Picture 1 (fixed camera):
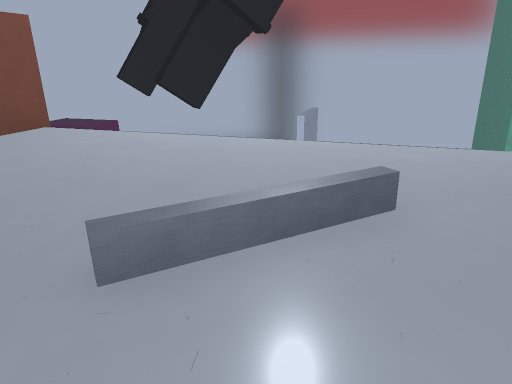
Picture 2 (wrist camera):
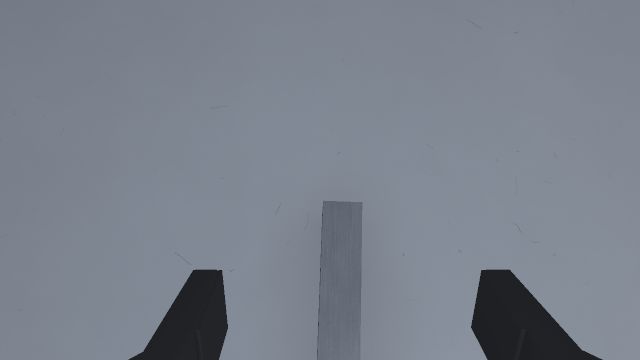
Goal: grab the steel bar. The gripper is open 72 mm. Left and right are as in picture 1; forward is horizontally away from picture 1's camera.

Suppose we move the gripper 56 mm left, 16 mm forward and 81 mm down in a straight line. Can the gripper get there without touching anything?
No
